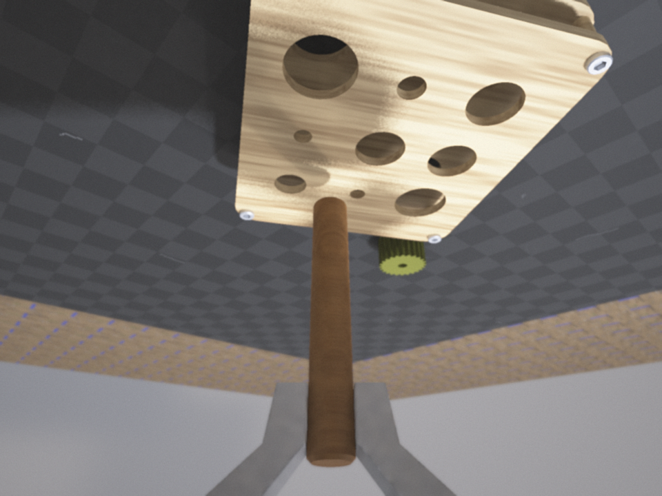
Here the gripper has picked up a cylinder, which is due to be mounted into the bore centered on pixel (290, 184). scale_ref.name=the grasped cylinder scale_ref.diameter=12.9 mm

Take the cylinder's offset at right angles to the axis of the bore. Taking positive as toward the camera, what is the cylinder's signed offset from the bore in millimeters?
+6 mm
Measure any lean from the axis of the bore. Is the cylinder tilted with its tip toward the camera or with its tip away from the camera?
It's tilted 9° with its tip away from the camera.
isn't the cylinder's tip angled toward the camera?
no
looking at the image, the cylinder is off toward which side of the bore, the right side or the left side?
the right side
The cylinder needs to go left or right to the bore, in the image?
Left
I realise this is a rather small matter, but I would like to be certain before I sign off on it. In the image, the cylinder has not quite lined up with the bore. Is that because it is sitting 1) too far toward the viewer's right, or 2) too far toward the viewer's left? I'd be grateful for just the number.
1
